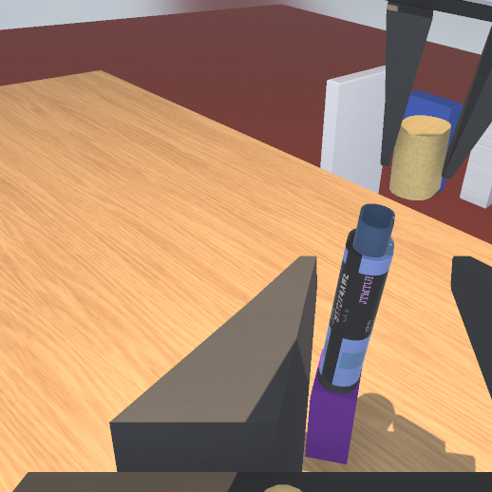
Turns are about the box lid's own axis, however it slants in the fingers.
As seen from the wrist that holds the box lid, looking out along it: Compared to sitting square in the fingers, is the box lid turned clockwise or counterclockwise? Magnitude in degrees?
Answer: Clockwise, 25°
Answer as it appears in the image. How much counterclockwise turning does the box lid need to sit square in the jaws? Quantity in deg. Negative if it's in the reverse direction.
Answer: 25
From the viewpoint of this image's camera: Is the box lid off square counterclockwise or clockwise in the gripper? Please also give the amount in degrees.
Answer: Clockwise, 25°
